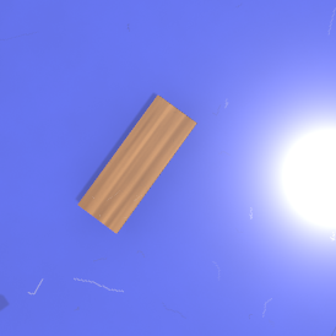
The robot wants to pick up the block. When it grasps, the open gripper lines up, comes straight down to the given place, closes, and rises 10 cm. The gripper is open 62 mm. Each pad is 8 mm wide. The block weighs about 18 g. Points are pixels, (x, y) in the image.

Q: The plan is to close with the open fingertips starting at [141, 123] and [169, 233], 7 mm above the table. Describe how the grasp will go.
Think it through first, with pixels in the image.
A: Way in: a finger hits the block at [136, 124].
Answer: A finger hits the block on the way in.
